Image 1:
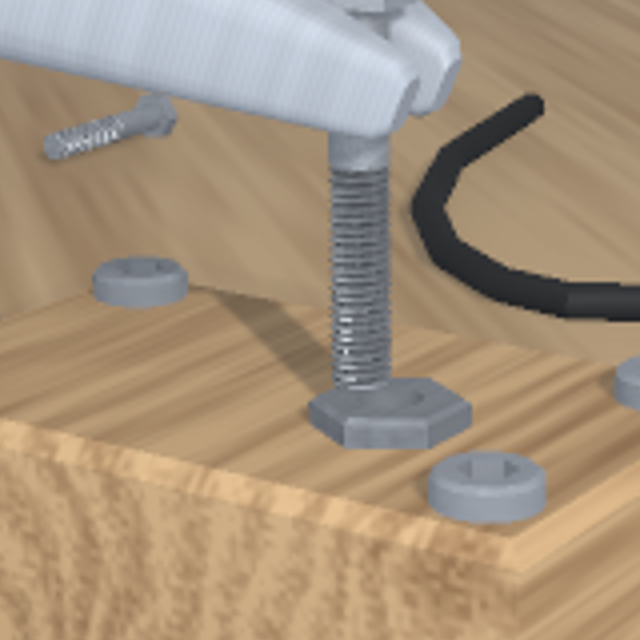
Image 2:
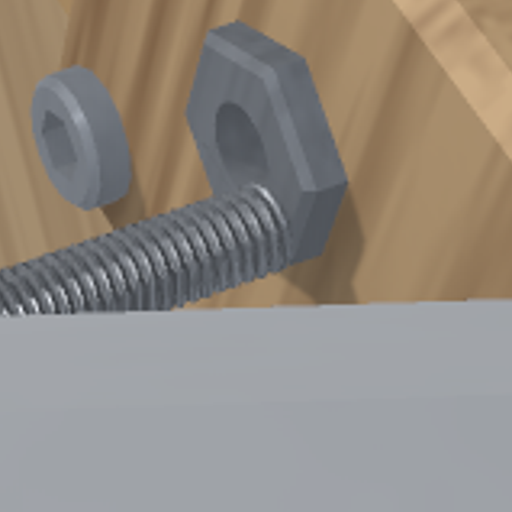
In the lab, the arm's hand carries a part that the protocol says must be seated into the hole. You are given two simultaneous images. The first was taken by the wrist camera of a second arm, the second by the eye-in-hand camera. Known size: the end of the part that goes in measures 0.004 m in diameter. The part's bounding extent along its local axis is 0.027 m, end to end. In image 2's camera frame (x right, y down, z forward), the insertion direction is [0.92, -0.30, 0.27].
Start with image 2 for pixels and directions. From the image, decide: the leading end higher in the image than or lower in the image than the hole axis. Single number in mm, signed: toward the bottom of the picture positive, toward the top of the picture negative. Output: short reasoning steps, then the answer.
Leading end at [268, 226], hole at [241, 150]
Gap along the axis ≈ 0.2 mm
Pushed straight in, it lands at [271, 225]
Its miss has a component of 80.4 px toward the bottom of the picture
Scale that way ≈ 24.08 px/mm
Offset = 80.4 / 24.08 = 3.3 mm
Answer: 3.3
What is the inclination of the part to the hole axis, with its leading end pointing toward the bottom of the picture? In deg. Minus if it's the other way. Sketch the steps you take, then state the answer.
Leading end at [268, 226]
10 mm back along its center line: [55, 300]
If it were straight, that would be at [55, 300]
The difference has a component of 0.0 px toward the bottom of the picture
At about 24.85 px/mm, that's 0.0 / 24.85 = 0.0 mm
Its back end leans asin(0.0 / 10) = 0° that way
Answer: 0
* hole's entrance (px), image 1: [390, 397]
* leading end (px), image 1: [361, 381]
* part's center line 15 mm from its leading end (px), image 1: [359, 153]
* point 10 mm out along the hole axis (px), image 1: [389, 245]
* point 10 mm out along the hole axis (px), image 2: [28, 222]
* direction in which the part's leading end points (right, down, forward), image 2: [0.92, -0.30, 0.27]
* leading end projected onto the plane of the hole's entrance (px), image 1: [361, 383]
